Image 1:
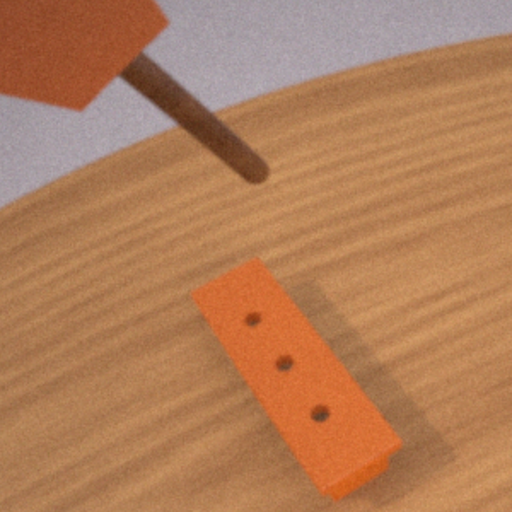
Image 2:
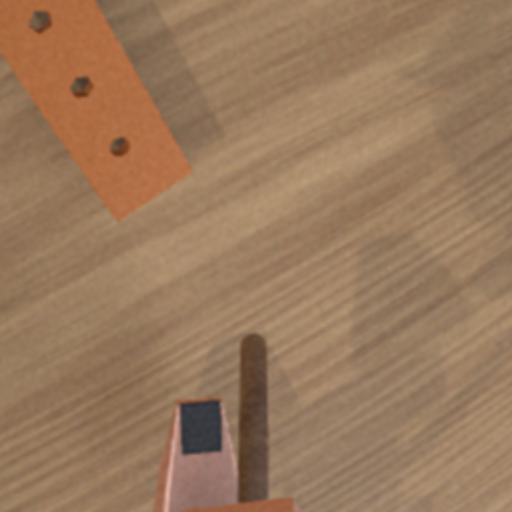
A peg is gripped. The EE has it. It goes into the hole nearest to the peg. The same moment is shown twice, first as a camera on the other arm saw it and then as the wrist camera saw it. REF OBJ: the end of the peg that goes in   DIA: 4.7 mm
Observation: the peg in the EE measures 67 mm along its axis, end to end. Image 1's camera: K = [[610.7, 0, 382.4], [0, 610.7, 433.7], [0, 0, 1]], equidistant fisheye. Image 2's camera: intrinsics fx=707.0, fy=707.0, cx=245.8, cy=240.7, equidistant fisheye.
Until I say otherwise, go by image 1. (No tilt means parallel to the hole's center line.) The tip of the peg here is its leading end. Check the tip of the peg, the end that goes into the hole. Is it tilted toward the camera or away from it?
Away from it
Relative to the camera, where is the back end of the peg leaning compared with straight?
Toward the camera
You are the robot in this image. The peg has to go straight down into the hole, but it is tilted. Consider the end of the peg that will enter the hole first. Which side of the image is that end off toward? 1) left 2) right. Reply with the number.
2
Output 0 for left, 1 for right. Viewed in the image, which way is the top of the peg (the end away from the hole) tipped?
0
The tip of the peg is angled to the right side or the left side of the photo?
It is angled to the right side.
